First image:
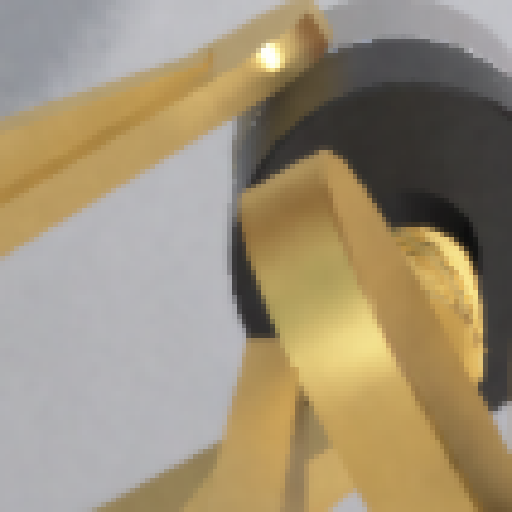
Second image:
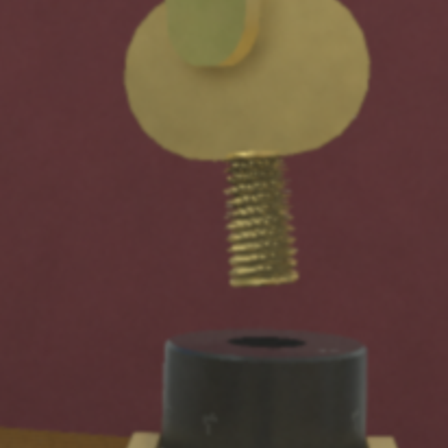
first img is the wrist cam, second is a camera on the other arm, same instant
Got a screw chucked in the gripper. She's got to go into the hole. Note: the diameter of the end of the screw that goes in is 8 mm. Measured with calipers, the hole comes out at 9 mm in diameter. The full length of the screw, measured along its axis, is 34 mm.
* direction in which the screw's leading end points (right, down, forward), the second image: [0.08, 0.99, -0.09]
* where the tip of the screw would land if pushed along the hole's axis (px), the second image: (262, 341)
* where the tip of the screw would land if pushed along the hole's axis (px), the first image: (407, 253)

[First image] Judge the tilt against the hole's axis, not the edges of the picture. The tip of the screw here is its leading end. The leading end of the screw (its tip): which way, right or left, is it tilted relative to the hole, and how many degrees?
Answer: Right, 3.2°

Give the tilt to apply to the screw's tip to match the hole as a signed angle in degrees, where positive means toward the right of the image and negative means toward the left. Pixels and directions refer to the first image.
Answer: -3.2°
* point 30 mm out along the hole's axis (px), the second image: (274, 74)
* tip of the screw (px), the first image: (414, 290)
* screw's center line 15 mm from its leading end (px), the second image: (254, 149)
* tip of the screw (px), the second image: (264, 282)
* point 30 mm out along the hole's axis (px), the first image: (446, 459)
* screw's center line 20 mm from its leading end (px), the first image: (411, 391)
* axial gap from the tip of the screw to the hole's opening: 6.6 mm
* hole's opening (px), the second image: (266, 342)
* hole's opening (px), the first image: (409, 260)
